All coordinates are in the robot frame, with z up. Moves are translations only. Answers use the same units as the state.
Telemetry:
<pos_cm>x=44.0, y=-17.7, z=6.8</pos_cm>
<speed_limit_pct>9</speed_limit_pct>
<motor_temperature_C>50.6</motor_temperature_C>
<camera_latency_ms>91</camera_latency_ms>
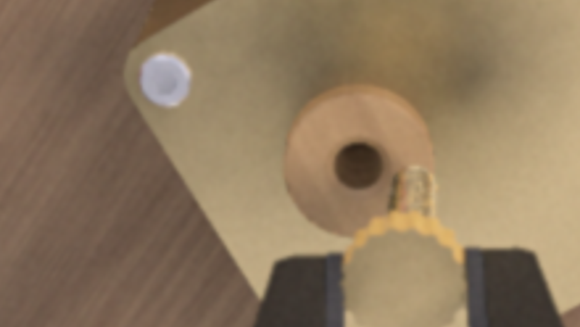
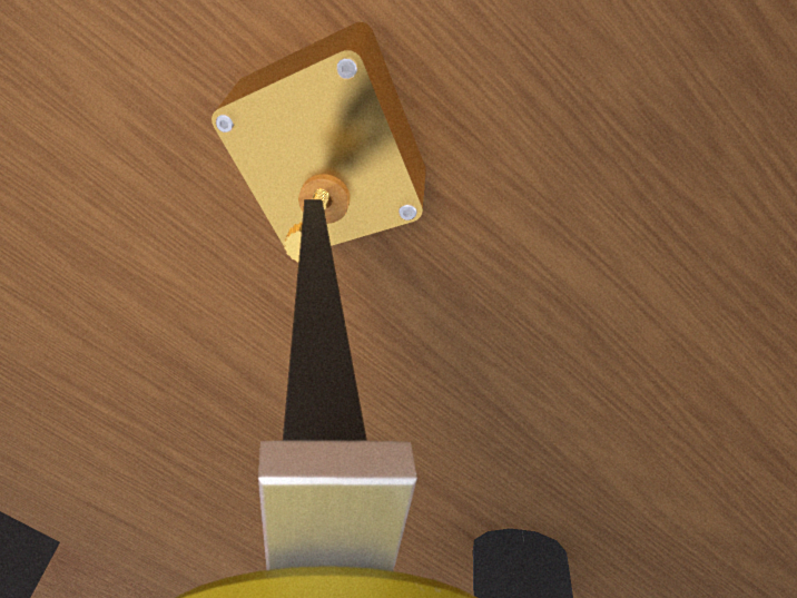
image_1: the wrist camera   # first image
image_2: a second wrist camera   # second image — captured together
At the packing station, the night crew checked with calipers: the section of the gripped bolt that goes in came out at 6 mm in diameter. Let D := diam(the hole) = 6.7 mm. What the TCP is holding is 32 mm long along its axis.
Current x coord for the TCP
44.0 cm
